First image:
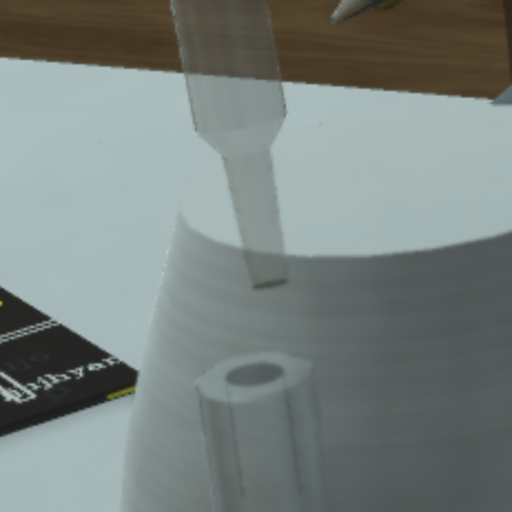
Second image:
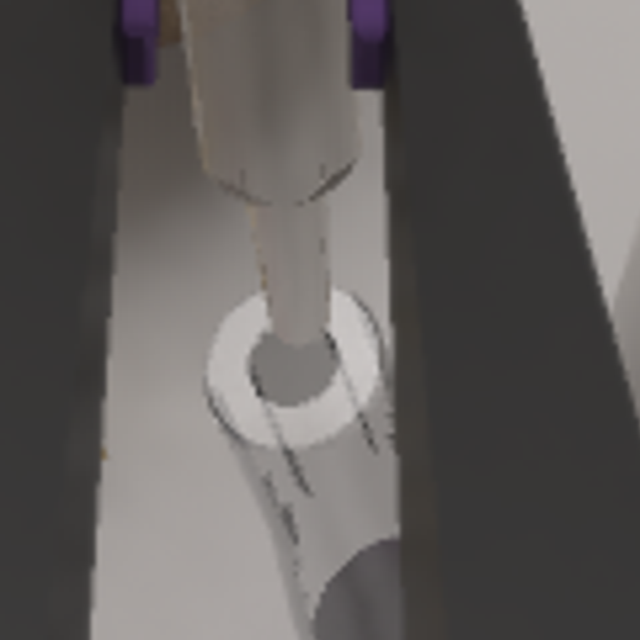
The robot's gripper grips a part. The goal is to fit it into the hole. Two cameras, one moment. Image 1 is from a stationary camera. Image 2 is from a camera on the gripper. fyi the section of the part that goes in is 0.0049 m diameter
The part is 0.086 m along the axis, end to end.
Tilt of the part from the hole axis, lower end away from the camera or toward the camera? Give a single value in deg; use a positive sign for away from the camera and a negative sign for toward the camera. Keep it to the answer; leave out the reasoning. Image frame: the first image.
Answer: -10

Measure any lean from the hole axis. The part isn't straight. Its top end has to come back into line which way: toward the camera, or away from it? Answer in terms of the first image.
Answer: toward

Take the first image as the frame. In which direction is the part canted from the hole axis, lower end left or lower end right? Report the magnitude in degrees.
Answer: Right, 2 deg

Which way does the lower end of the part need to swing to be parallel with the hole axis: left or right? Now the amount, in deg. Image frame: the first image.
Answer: Left, 2 deg

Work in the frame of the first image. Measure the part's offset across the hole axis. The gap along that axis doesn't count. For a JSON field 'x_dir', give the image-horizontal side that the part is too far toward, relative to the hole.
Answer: right

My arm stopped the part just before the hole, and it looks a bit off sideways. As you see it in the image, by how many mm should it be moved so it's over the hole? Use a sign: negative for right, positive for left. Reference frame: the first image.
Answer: +3 mm

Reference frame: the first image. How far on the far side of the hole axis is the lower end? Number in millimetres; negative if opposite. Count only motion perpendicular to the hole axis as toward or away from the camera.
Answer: 1

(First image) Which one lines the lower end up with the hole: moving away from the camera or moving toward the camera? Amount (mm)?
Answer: Toward, 1 mm

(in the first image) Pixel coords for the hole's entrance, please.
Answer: [254, 374]

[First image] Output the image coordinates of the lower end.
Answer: [270, 284]

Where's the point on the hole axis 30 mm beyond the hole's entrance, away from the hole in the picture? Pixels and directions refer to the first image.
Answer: [216, 100]

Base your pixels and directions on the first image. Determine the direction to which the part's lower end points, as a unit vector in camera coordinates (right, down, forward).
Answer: [0.19, 0.97, 0.17]

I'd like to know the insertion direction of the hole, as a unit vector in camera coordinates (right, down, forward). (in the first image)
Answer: [0.16, 0.92, 0.35]

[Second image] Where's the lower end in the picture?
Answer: [299, 318]

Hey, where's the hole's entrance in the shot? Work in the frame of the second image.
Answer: [293, 362]

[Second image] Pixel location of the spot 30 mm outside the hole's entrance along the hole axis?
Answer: [186, 110]

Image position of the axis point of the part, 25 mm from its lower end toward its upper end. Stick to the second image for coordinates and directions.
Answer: [270, 45]

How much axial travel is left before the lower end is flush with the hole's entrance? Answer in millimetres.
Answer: 9 mm

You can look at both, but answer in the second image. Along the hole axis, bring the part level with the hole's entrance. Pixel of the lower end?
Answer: [328, 388]

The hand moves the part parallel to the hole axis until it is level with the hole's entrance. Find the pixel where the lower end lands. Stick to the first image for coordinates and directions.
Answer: [281, 366]

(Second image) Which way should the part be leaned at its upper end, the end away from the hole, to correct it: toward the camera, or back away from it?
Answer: Toward the camera

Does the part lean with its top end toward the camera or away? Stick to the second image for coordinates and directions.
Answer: away

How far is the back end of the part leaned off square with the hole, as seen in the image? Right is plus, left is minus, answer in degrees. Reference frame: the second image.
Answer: 10°
